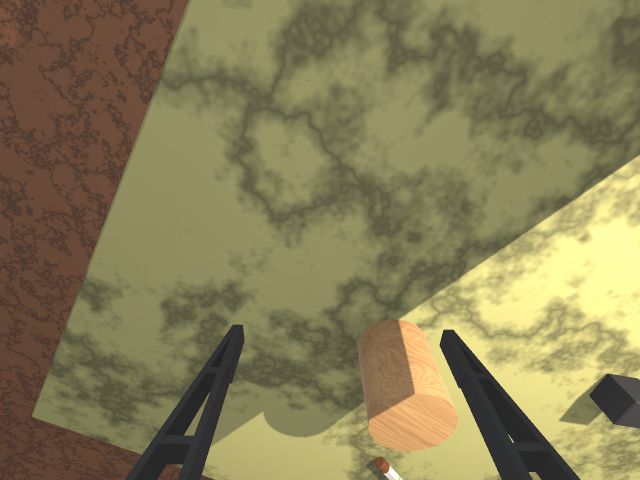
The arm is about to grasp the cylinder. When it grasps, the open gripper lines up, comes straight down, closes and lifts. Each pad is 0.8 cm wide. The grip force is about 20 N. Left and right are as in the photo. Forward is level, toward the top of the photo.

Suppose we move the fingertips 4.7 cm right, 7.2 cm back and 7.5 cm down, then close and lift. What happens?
It slips out as the fingers close.

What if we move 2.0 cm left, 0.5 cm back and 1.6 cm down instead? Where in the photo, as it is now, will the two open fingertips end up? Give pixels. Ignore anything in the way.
[206, 315] and [379, 319]

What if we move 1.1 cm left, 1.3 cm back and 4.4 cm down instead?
[244, 292] and [387, 295]

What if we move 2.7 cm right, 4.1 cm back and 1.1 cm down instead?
[317, 384] and [476, 387]

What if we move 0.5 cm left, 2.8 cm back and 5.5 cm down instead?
[261, 302] and [391, 305]

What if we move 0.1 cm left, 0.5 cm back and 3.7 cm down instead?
[260, 287] and [411, 290]

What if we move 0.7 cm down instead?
[247, 320] and [435, 325]

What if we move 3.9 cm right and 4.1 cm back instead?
[344, 406] and [515, 410]

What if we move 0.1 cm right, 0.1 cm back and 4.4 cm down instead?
[265, 272] and [412, 275]
